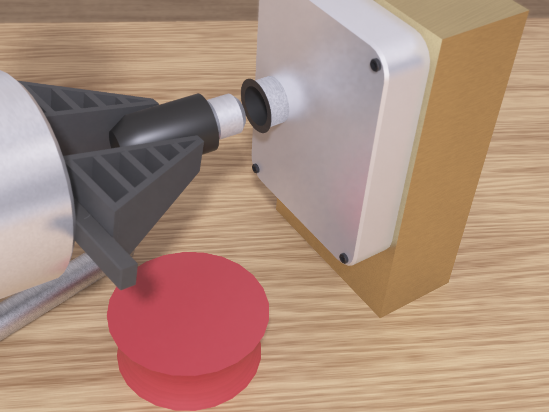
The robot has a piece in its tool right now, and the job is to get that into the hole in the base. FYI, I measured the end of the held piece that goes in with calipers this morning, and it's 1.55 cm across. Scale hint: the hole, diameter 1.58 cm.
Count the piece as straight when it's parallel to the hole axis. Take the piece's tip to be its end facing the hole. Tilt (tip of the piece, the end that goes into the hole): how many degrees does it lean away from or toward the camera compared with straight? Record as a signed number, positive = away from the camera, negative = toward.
-5°
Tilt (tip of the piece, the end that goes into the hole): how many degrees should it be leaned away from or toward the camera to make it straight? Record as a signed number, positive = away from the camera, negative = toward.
5°
